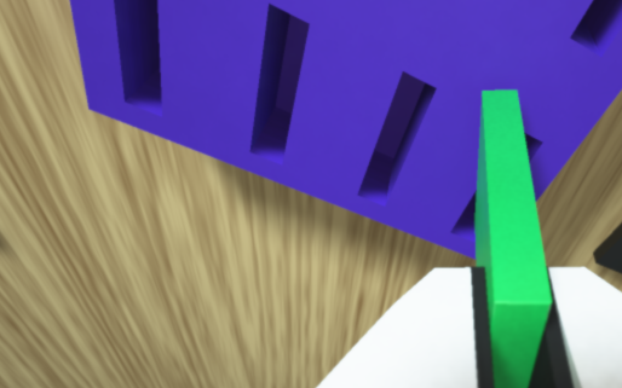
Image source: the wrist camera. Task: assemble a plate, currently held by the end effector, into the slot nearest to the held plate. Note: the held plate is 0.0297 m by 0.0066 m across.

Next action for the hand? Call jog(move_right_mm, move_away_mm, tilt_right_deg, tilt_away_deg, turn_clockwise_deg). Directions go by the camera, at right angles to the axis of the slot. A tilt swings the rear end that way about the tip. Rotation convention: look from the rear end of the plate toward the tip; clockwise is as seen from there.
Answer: jog(-0.7, 8.6, 0, 0, 26)
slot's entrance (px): (492, 191)
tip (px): (493, 162)
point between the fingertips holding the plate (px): (503, 302)
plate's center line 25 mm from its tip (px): (498, 237)
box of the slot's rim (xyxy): [450, 127, 543, 242]
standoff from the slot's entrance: 2 mm
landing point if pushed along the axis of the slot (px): (492, 157)
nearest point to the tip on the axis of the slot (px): (492, 197)
